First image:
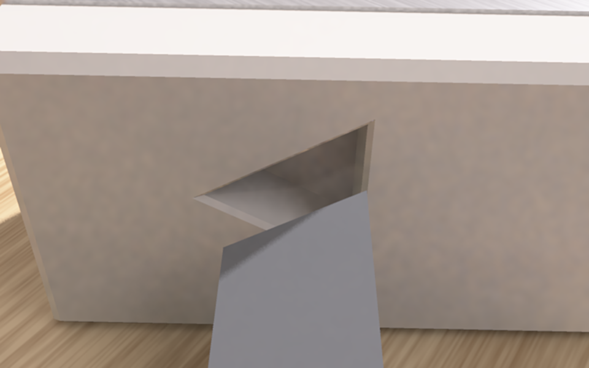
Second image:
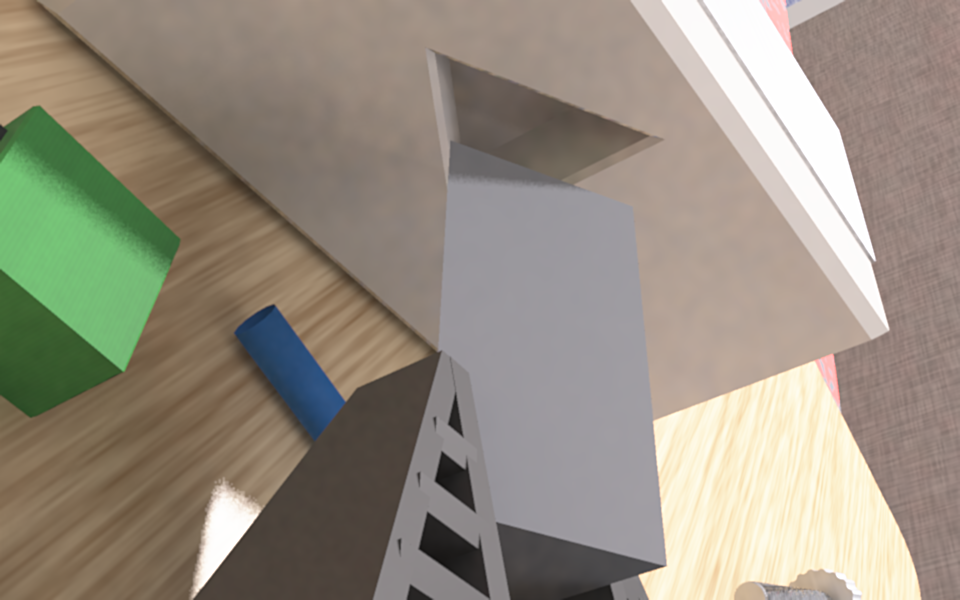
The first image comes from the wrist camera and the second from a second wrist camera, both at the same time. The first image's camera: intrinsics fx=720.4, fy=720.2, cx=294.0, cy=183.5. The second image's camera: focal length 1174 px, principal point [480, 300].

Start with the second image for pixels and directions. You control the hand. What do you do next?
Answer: It's lined up and straight, so guide it straight in.
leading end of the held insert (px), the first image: [314, 249]
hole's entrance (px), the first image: [308, 200]
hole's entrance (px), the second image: [515, 148]
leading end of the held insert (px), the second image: [518, 212]
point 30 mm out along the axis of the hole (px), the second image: [515, 366]
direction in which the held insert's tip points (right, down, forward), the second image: [0.02, -0.74, 0.67]
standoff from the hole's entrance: 9.1 mm
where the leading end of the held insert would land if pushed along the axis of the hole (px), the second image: [517, 154]
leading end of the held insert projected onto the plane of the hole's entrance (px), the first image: [314, 201]

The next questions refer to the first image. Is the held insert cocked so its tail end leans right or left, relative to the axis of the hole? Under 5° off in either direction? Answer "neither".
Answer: neither
